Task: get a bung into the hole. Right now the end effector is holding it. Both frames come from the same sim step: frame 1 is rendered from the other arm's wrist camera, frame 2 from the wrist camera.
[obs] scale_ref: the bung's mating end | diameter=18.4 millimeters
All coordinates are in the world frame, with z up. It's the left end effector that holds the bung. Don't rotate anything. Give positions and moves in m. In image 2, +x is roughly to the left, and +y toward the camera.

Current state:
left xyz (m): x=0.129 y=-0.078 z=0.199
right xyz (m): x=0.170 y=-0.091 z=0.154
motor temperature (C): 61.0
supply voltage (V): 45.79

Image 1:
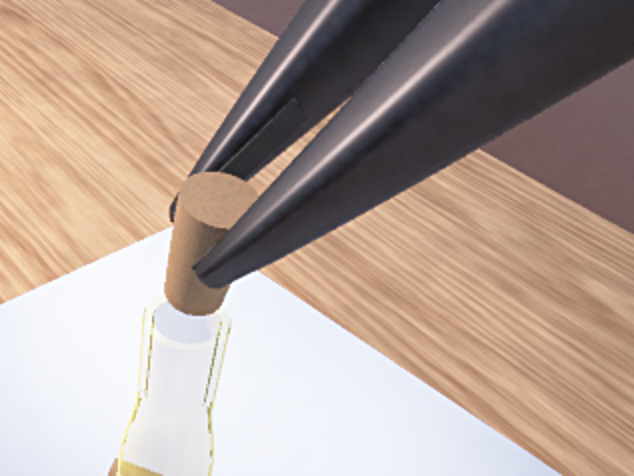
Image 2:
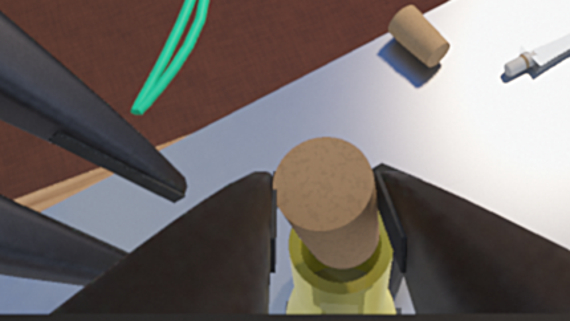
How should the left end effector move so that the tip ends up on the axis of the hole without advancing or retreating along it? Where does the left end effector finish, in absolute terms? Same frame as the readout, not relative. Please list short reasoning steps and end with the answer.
Now at x=0.129 y=-0.078 z=0.199
Move by x=0.000 y=-0.001 z=0.000
x: 0.129 + 0.000 = 0.129
y: -0.078 - 0.001 = -0.079
z: 0.199 + 0.000 = 0.199
=> x=0.129 y=-0.079 z=0.199
